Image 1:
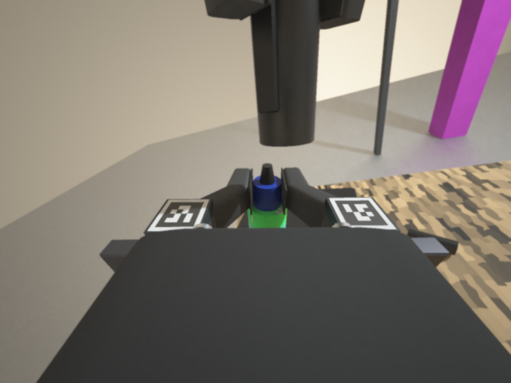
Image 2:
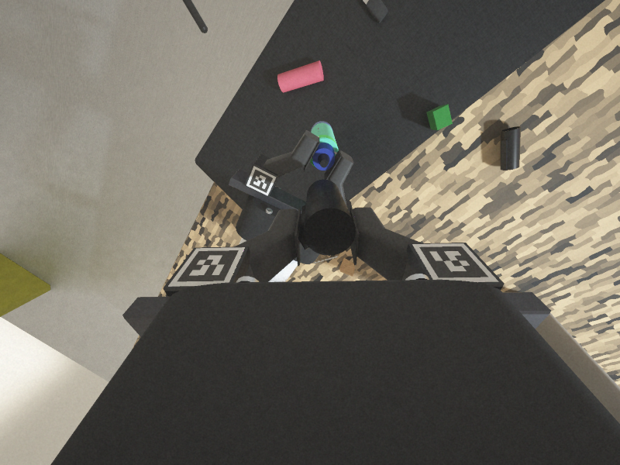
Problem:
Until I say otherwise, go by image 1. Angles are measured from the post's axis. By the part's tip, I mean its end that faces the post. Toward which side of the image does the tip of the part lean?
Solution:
Right
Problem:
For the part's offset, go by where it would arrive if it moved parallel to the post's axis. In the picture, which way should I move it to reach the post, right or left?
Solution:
left
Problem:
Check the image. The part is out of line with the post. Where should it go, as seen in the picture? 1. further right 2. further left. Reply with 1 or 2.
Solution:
2
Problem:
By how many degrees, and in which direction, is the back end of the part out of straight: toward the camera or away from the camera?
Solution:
9°, away from the camera
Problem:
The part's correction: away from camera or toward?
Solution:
Away from the camera.
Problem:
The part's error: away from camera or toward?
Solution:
Toward the camera.
